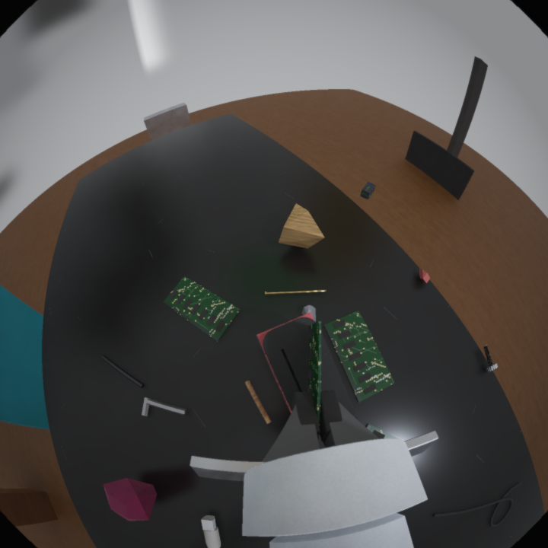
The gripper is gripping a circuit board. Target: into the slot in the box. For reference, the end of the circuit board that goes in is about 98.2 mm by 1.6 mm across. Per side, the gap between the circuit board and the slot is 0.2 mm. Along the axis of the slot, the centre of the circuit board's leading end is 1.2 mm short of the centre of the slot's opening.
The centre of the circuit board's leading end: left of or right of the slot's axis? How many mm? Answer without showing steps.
right, 1 mm
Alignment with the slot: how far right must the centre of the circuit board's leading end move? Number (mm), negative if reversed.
-1
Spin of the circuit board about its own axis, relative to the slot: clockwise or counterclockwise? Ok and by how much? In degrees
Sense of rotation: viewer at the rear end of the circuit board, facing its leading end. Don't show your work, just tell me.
clockwise, 23.8 deg
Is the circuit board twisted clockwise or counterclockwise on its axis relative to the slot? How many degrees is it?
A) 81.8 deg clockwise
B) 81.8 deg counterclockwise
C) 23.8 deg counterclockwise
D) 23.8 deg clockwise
D
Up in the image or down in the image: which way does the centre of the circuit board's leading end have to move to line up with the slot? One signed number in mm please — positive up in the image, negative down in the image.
-13
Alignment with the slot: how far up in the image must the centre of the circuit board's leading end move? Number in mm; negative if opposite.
-13
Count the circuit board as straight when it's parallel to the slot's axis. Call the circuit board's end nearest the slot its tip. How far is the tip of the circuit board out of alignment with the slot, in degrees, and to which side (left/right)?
6.7 degrees, right
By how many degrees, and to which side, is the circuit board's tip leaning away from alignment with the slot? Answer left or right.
6.7 degrees, right
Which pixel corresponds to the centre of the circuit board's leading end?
(309, 390)
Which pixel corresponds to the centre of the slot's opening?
(307, 406)
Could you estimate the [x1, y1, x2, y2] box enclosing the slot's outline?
[282, 351, 329, 451]
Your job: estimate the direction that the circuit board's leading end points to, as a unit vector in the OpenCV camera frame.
[0.04, 0.28, 0.96]
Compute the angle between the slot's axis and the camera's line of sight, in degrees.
21.4 deg
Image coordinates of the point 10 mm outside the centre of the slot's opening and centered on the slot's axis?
(310, 410)
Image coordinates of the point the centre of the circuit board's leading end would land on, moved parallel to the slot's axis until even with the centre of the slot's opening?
(308, 389)
